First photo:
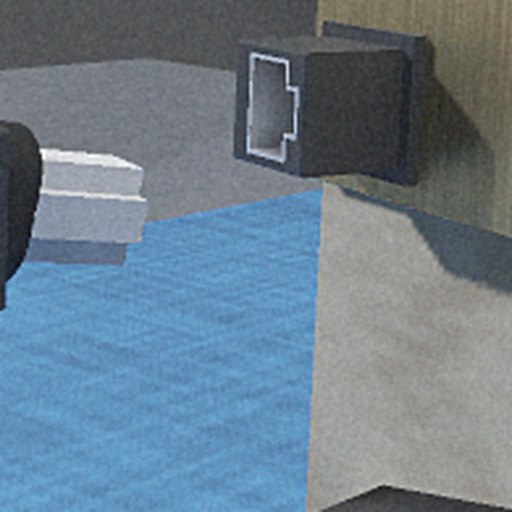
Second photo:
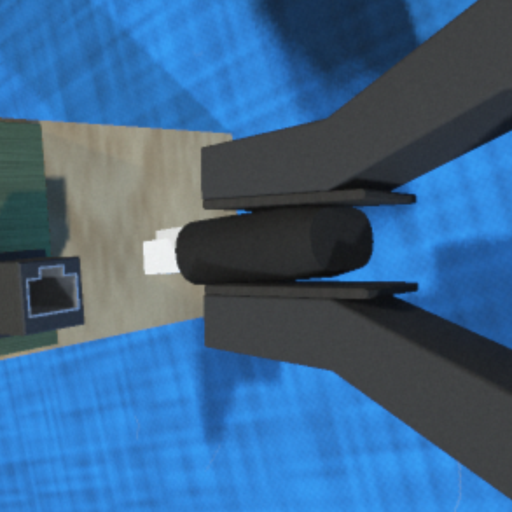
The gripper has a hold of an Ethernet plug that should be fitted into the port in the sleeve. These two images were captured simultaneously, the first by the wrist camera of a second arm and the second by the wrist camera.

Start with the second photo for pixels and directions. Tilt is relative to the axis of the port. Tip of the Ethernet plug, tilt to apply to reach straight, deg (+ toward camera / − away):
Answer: 9°

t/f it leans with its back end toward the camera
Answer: true

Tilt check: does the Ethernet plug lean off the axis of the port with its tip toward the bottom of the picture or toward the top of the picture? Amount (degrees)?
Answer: Down, 2°
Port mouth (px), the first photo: [267, 107]
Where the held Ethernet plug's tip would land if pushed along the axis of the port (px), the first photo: [295, 192]

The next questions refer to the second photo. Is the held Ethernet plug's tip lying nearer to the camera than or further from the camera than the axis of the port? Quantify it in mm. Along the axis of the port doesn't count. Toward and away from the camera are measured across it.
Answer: Further, 9.3 mm

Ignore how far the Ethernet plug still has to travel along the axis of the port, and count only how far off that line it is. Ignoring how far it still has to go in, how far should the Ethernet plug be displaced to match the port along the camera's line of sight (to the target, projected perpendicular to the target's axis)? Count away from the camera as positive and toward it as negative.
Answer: -9.3 mm
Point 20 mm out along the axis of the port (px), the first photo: [135, 115]
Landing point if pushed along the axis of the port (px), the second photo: [87, 259]
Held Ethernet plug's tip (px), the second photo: [166, 257]
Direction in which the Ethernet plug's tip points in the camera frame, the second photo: [-0.65, 0.07, 0.75]

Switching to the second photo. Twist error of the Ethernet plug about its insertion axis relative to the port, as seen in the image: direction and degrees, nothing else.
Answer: clockwise 3°

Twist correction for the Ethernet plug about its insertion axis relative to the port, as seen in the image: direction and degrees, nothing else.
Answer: counterclockwise 3°
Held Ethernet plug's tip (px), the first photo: [120, 210]
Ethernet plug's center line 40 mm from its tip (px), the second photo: [305, 242]
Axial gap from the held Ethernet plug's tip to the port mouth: 25.8 mm
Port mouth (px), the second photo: [53, 294]
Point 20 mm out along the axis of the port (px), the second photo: [113, 295]
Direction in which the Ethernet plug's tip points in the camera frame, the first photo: [0.73, 0.13, 0.67]
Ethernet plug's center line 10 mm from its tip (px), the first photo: [47, 205]

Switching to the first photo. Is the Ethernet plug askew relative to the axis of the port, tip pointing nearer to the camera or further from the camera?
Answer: Further

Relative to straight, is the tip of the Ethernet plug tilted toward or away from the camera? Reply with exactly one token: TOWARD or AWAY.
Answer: AWAY
